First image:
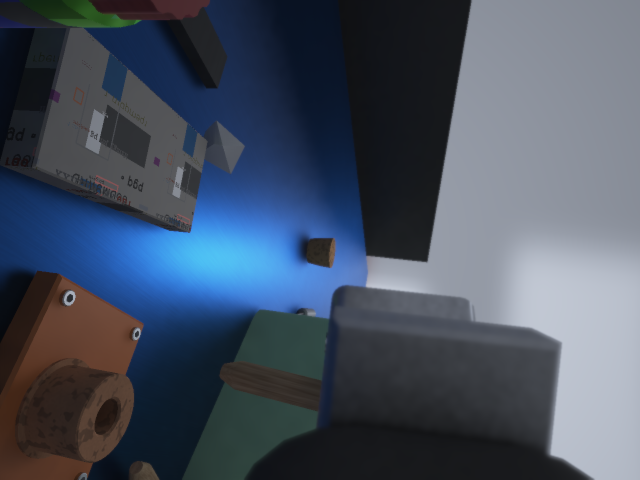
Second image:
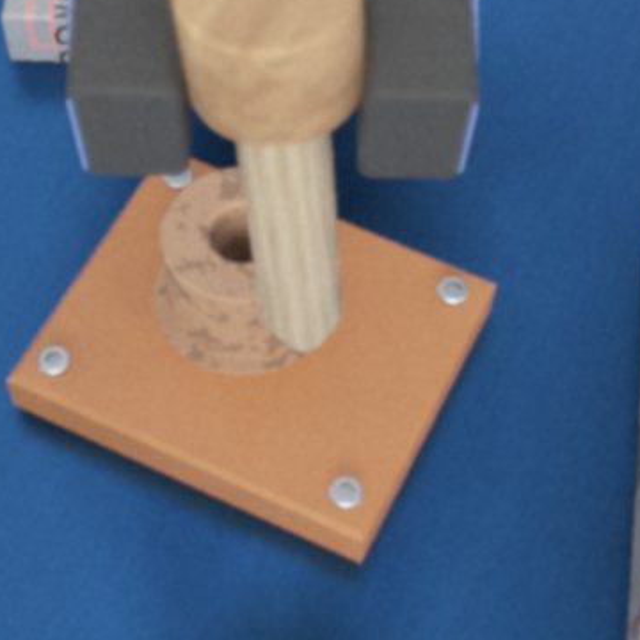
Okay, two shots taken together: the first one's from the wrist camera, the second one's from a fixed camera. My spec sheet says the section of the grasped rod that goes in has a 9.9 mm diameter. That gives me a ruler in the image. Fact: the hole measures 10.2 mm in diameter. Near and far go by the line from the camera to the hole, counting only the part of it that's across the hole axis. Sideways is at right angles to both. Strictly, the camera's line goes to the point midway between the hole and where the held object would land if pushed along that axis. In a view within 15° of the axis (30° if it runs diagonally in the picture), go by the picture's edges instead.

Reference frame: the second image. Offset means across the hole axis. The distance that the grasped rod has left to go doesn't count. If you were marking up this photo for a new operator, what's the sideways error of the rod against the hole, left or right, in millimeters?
Right, 8.4 mm
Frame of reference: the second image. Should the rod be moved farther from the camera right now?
Yes
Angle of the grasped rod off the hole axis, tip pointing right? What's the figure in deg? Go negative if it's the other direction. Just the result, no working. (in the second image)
4
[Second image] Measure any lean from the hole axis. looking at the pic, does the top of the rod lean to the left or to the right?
left
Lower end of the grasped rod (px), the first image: (223, 371)
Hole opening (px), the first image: (108, 417)
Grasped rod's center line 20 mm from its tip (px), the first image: (276, 384)
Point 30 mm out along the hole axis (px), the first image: (200, 436)
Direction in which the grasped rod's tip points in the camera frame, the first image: [-0.96, -0.17, 0.21]
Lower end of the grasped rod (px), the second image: (304, 333)
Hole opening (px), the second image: (242, 232)
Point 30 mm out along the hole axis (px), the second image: (238, 100)
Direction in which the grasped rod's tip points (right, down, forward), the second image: [0.04, 0.49, 0.87]
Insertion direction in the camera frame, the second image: [-0.04, 0.49, 0.87]
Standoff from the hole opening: 21.7 mm
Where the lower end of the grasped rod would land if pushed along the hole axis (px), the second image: (302, 413)
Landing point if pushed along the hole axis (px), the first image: (168, 361)
